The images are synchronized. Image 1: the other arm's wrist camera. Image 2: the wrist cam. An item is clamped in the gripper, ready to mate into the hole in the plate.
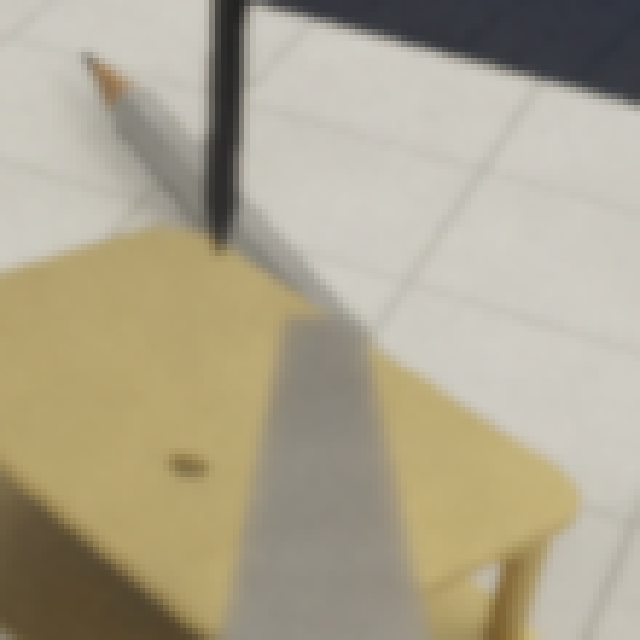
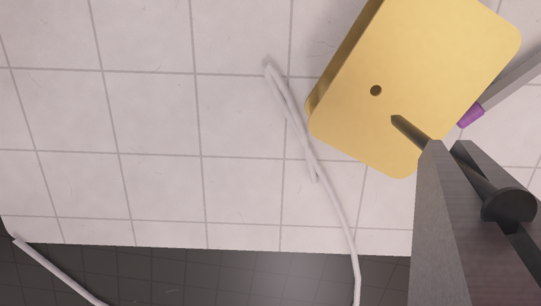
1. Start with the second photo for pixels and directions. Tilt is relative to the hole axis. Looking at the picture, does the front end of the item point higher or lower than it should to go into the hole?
lower
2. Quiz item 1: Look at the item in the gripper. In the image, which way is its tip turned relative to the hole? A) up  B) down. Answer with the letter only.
B
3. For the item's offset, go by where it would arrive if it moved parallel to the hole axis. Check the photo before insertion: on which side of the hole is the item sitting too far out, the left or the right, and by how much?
The left, 1.7 mm
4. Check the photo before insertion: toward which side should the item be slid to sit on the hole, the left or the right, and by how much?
The right, 1.7 mm
